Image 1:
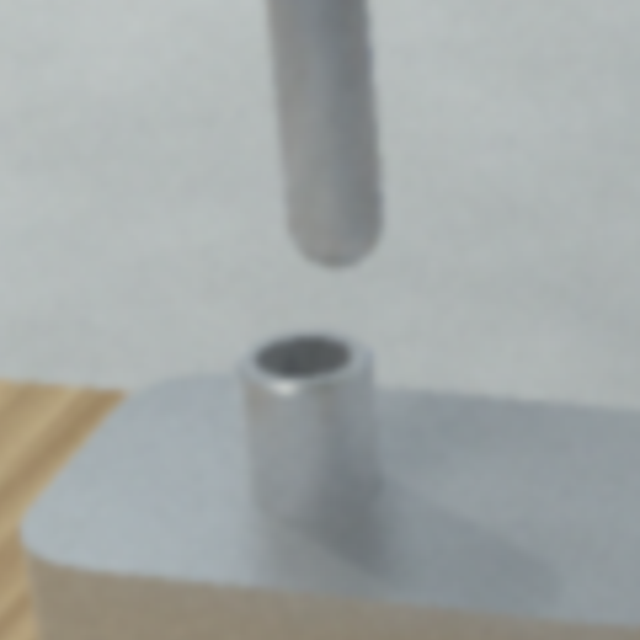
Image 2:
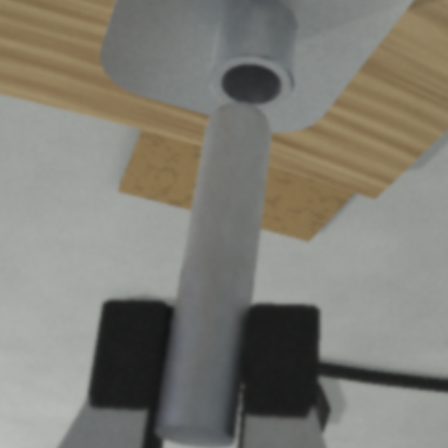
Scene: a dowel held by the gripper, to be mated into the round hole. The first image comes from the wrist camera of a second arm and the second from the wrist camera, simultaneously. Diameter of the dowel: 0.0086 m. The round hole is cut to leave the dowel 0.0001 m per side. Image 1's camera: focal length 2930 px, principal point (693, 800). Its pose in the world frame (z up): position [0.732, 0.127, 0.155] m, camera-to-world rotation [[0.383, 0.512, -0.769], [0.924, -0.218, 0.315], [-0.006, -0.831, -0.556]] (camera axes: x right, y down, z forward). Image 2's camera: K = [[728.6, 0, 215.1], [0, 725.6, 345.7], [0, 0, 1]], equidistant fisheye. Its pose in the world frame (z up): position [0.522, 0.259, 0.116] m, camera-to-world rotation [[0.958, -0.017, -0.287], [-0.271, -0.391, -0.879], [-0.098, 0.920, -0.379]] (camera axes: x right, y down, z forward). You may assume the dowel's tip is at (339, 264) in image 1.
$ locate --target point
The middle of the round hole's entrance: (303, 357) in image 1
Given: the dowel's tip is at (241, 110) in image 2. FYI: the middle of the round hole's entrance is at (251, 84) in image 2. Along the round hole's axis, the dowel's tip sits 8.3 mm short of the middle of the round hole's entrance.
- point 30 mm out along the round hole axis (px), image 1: (275, 27)
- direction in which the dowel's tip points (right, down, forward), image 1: [0.02, 0.85, 0.53]
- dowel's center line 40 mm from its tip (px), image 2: (200, 397)
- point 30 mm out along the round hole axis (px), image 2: (233, 265)
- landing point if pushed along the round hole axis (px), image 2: (246, 66)
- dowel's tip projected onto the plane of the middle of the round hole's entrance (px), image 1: (345, 350)

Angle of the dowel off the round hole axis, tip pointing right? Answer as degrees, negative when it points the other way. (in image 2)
+1.7

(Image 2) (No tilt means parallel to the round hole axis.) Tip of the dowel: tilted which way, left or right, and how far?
1.7° to the right

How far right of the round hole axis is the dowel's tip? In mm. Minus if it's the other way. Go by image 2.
-1.0

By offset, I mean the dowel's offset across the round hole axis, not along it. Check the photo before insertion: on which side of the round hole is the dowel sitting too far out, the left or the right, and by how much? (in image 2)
The left, 1.0 mm

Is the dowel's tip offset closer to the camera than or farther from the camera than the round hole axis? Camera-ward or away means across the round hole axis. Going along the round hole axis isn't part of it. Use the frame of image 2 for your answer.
closer

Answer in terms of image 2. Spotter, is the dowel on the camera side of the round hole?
Yes

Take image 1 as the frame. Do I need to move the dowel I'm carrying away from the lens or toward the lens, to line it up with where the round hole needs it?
I need to move it toward the lens.

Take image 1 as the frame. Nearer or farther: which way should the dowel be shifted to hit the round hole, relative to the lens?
Nearer
